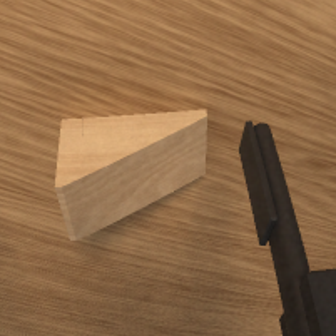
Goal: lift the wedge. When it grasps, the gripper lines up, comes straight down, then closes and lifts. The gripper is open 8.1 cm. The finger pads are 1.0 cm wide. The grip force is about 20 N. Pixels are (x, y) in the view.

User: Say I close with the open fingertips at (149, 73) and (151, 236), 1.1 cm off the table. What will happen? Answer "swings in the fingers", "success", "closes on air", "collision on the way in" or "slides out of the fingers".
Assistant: success
